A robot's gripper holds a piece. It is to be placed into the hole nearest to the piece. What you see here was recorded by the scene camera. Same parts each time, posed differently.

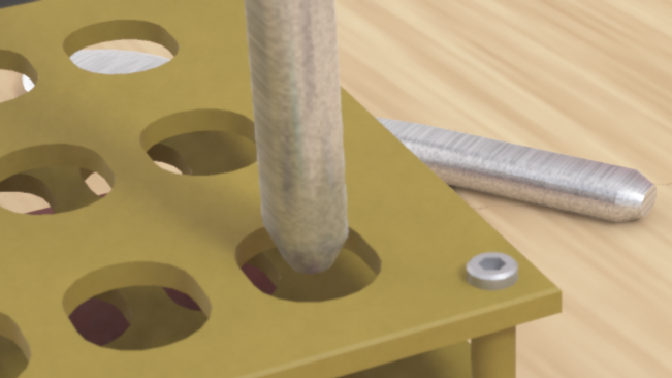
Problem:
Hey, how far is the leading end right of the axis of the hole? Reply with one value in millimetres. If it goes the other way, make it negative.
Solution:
0.0
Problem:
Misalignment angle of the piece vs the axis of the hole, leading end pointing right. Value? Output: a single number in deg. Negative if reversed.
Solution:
0
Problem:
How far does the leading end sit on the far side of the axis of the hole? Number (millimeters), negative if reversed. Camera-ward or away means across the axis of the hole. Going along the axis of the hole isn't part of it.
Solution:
0.0
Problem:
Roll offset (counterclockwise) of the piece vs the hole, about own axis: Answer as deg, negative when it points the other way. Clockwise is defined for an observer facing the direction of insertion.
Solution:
0
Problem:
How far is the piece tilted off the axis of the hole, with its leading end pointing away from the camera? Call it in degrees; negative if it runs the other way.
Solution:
0
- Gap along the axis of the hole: 0.1 mm

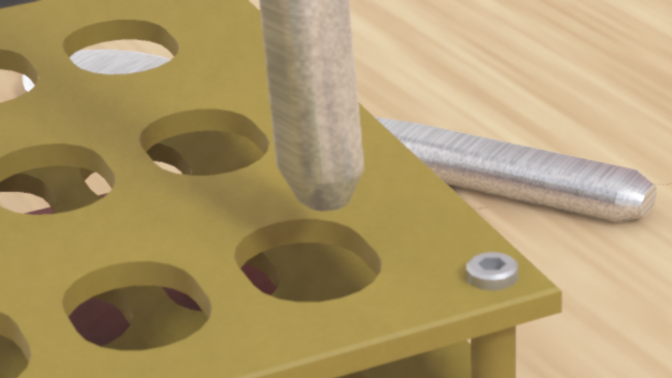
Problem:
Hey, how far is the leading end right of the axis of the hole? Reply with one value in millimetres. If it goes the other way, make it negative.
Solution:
2.2
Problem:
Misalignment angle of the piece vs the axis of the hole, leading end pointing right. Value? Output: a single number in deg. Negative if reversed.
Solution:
2
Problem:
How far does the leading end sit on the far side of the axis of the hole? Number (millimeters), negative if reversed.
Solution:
3.4
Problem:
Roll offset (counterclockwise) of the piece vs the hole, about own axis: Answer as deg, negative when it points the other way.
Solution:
5
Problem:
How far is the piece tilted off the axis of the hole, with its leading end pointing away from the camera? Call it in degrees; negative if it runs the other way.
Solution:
-8
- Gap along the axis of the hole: 5.4 mm
